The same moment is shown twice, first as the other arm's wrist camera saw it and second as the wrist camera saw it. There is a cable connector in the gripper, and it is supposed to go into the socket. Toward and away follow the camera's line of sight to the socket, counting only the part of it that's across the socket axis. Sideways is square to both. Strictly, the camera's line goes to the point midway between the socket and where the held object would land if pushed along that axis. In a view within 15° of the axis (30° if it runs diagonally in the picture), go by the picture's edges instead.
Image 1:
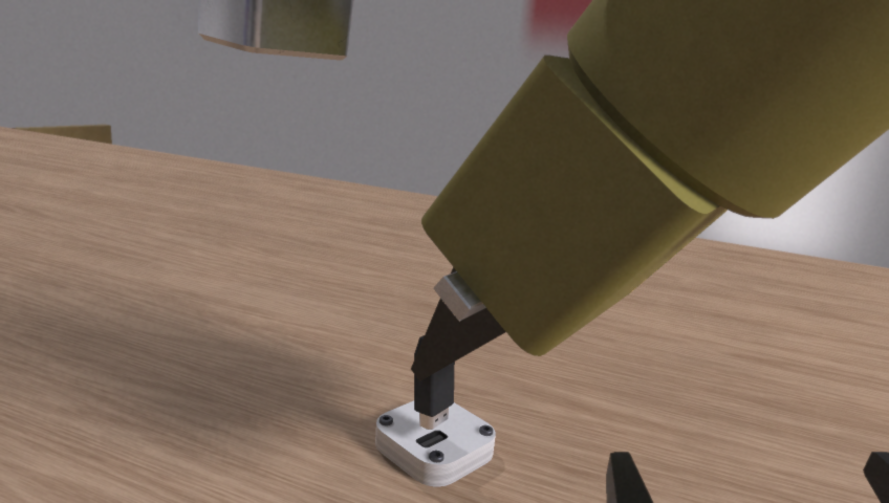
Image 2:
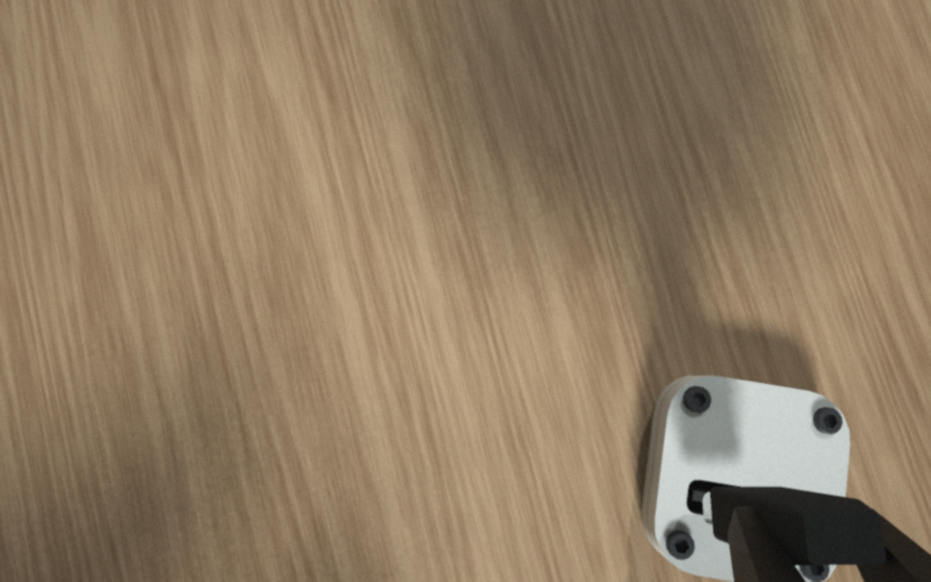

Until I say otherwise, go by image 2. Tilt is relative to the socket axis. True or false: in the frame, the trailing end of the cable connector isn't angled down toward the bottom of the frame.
True
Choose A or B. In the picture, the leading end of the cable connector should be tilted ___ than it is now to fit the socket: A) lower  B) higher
B
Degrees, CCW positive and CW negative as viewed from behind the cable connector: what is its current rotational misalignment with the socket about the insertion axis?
9°
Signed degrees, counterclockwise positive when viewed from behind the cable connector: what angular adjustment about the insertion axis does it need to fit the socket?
-9
